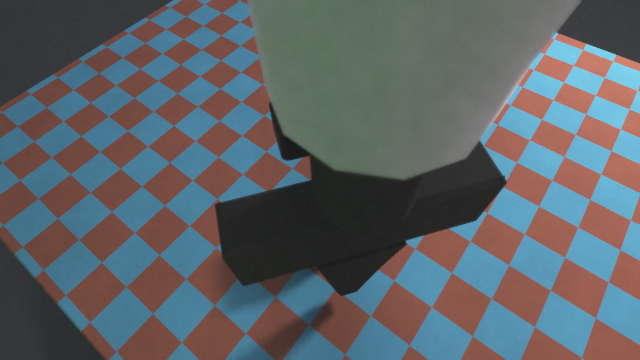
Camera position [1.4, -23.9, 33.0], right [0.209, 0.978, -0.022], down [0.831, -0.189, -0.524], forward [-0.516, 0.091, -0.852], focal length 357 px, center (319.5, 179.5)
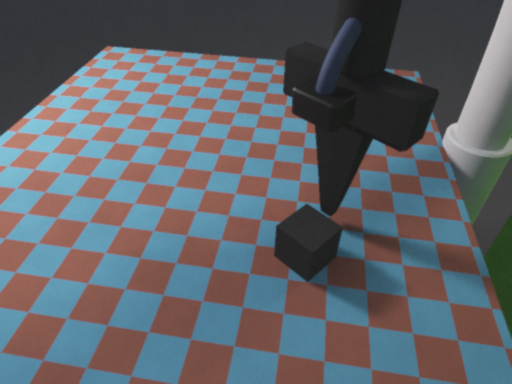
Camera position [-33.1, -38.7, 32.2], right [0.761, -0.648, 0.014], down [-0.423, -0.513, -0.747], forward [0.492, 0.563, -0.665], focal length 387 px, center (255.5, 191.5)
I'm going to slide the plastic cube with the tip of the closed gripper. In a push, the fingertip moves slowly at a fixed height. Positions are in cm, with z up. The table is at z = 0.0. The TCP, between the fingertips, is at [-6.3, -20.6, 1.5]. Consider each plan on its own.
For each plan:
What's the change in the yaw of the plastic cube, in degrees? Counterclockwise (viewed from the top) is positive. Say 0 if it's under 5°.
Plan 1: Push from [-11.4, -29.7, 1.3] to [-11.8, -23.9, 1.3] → 0
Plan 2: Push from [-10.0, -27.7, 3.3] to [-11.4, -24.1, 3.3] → 0
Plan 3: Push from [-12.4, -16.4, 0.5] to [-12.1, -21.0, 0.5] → 0
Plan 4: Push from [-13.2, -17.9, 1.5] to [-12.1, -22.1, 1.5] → 0
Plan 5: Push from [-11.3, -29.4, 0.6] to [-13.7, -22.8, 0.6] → -37
